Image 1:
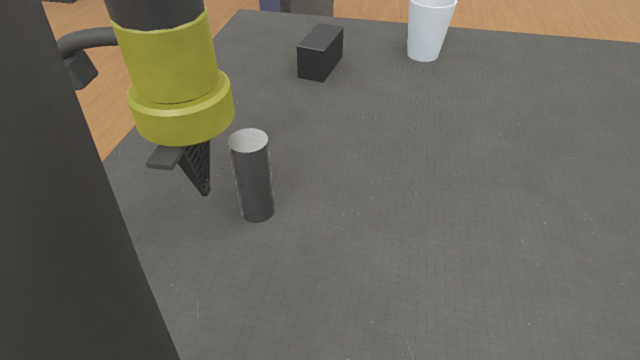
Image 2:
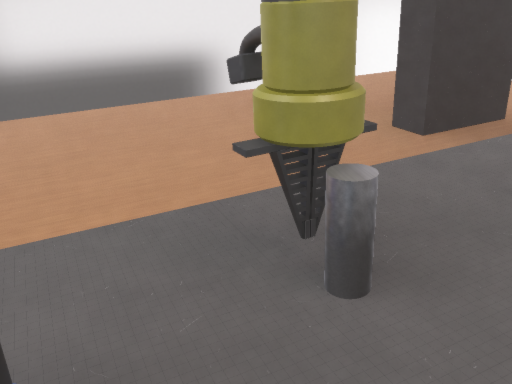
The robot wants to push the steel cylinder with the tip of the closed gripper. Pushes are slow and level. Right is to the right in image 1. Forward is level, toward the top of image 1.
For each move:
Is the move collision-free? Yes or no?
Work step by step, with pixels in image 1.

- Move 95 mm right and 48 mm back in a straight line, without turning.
Path of the gripper's tip: (206, 192) to (298, 229)
Height above the table: 18 mm to 18 mm
After 31 mm, a finger hits the steel cylinder at (230, 137).
Answer: No
